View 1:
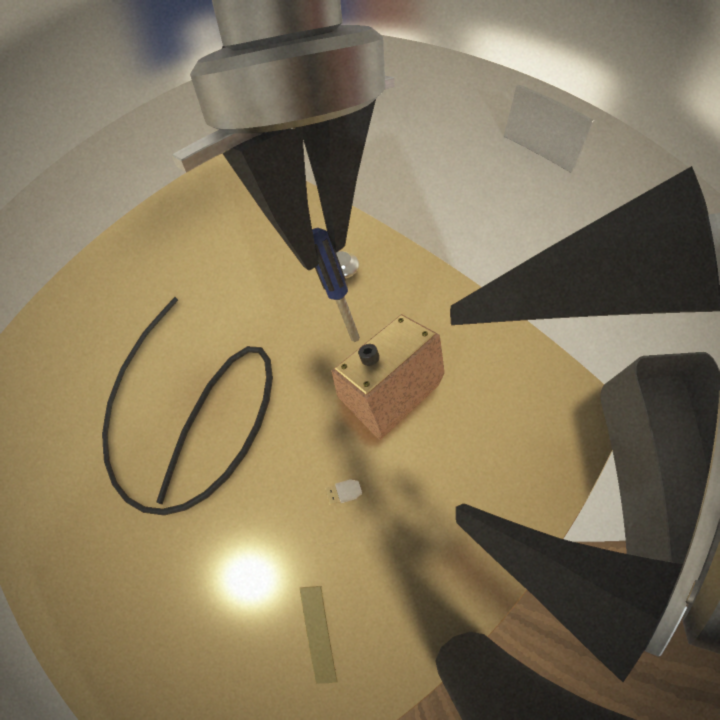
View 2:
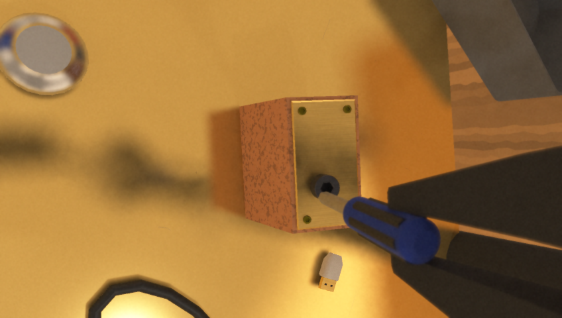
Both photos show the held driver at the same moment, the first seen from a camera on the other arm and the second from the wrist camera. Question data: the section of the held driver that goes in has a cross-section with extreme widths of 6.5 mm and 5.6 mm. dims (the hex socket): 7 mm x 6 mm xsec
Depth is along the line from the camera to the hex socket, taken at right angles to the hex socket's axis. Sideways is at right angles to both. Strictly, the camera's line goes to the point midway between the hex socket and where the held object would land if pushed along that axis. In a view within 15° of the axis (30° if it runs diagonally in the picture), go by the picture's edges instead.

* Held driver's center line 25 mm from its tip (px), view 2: [342, 205]
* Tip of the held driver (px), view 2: [323, 197]
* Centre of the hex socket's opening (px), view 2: [327, 188]
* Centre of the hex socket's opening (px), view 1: [367, 350]
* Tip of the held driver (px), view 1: [355, 339]
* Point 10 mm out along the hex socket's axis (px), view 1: [363, 340]
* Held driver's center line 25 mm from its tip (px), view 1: [345, 313]
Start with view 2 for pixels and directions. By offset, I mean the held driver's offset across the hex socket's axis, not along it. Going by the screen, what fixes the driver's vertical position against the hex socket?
Bring it higher
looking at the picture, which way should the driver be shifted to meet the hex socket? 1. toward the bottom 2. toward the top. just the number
2
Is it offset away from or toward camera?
Toward
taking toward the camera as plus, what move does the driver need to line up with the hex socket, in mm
-3.9 mm
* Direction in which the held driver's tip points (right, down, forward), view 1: [0.26, 0.65, 0.71]
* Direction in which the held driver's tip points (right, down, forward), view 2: [-0.22, -0.05, 0.98]
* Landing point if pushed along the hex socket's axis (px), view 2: [317, 194]
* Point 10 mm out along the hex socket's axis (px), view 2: [334, 190]
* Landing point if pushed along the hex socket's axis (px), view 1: [359, 349]
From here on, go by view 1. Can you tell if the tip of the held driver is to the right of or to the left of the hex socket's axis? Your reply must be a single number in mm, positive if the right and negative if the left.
-5.0
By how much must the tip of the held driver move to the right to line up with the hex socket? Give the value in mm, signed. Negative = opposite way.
5.0
